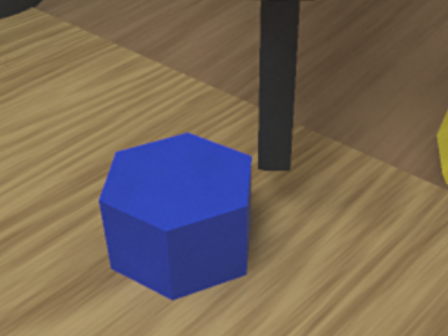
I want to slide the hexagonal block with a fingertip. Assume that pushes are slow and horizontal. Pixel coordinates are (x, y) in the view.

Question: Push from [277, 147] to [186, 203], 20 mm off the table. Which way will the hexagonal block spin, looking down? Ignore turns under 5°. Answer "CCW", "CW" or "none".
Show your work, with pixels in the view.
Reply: In the view, it goes mostly left.
The center of mass is at [180, 212]. Projected to the push's height, it's at [180, 207].
The push's line passes through the center of mass.
Pushing left, through the center of mass, slides it with almost no turn.
Answer: none
